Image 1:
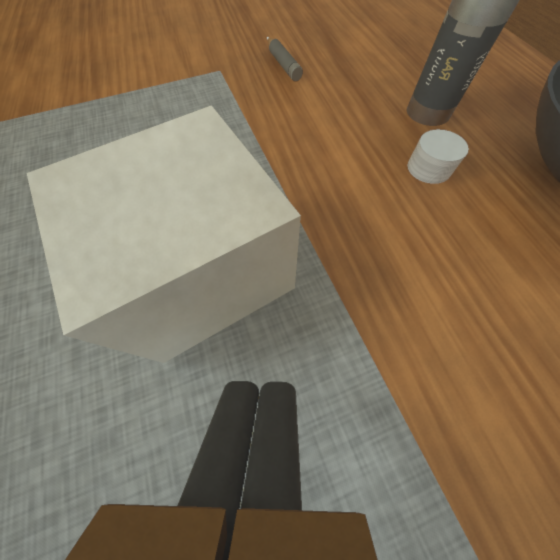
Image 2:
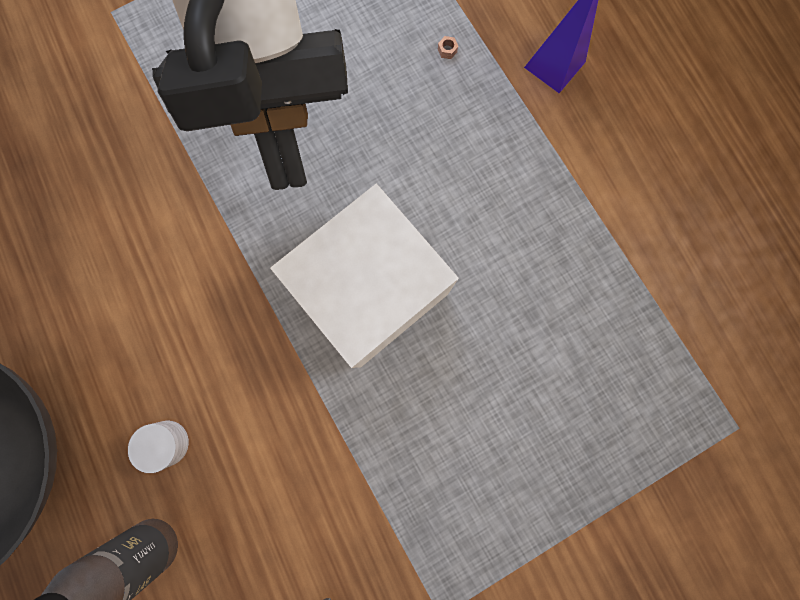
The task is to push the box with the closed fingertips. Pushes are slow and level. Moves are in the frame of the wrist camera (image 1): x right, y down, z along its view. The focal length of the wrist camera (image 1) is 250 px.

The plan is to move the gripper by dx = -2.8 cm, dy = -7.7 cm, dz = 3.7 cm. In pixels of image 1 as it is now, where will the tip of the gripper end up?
(213, 214)

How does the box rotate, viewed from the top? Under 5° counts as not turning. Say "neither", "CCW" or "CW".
CCW
